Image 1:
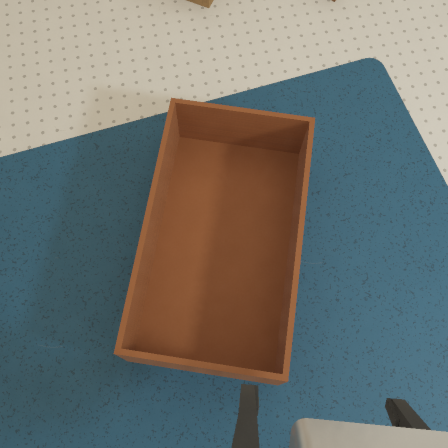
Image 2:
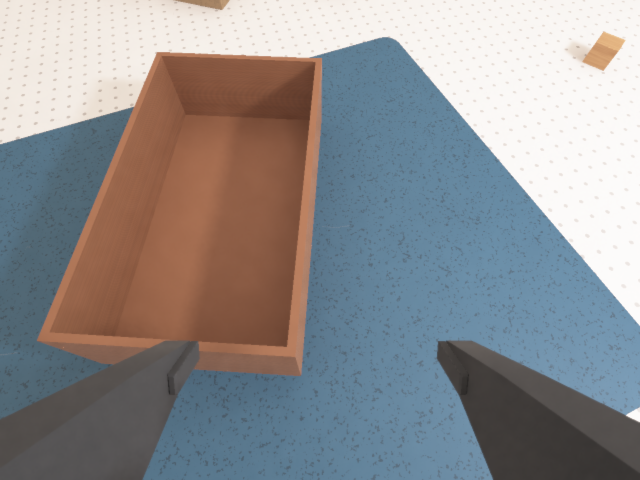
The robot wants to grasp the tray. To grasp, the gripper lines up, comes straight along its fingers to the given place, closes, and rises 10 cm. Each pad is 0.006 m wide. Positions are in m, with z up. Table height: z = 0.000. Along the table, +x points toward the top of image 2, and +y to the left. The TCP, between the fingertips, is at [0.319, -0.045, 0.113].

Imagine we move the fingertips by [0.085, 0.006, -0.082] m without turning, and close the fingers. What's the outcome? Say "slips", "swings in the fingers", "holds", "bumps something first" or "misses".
holds

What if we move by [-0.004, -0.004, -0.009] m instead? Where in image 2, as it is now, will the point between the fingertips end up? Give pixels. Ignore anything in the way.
[332, 369]

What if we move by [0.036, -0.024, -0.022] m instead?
[380, 265]

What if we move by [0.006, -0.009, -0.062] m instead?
[339, 364]
